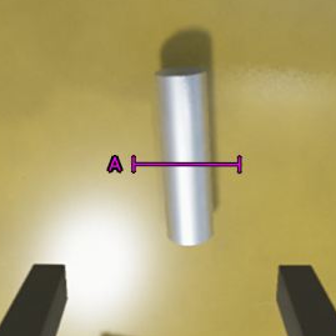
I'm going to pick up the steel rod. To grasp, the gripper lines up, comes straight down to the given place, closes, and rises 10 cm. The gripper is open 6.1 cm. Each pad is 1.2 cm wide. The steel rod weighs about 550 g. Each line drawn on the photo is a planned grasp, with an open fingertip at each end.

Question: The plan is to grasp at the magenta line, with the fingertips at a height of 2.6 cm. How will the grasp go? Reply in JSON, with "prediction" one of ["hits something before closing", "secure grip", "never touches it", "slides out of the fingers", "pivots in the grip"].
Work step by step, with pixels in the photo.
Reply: Open fingertips: (133, 164) and (239, 164)
Way in: clear.
The fingers overlap it by 0.4 cm from their tips.
They meet a corner or a slope.
That's too steep for friction to hold.
Answer: {"prediction": "slides out of the fingers"}
